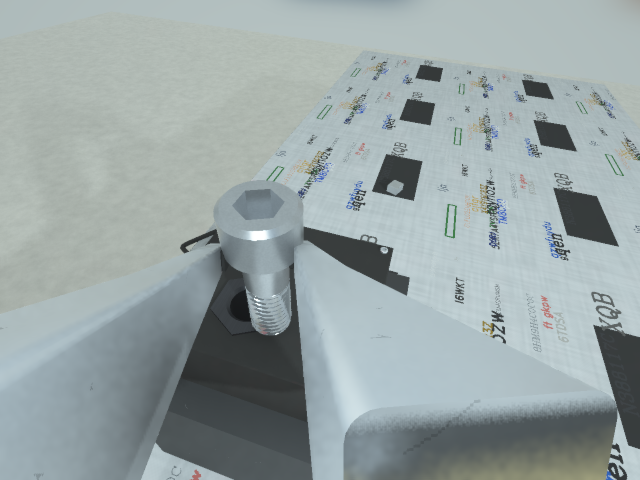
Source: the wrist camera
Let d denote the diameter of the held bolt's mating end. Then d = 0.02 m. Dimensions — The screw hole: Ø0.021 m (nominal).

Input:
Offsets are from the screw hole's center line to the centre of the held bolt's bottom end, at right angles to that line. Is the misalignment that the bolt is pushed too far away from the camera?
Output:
No
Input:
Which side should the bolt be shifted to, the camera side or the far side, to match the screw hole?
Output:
The far side, 14.7 mm.
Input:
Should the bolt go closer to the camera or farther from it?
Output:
Farther
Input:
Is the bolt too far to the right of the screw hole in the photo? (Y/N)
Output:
Y
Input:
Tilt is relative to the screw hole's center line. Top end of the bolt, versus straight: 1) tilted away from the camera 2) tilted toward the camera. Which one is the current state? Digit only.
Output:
2
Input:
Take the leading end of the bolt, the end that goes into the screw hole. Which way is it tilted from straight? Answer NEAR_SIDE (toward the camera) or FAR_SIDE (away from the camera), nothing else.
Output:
FAR_SIDE
